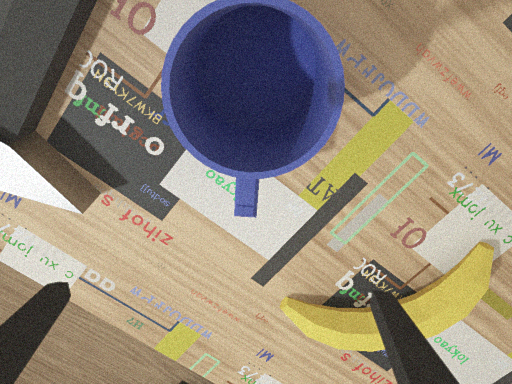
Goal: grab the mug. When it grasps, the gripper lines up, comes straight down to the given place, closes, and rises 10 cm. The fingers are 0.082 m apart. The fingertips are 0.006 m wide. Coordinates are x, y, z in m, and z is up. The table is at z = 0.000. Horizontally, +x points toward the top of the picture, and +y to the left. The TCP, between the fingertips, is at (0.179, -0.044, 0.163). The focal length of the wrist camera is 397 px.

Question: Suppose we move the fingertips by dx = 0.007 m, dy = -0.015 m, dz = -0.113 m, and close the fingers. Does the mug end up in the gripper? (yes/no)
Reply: yes

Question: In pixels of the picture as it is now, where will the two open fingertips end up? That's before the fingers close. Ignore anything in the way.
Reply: (191, 140) and (348, 144)

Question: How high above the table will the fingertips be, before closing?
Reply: 0.049 m

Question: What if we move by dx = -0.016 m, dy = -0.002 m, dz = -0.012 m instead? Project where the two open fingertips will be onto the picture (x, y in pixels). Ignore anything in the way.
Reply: (102, 305) and (362, 312)

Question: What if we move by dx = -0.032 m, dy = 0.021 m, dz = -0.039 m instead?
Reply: (76, 291) and (283, 296)

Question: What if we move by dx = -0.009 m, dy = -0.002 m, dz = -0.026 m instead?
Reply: (113, 261) and (354, 267)

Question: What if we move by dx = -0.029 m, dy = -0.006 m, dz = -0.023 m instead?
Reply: (130, 314) and (362, 320)

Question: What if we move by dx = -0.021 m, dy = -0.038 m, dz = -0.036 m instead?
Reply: (223, 274) and (442, 280)
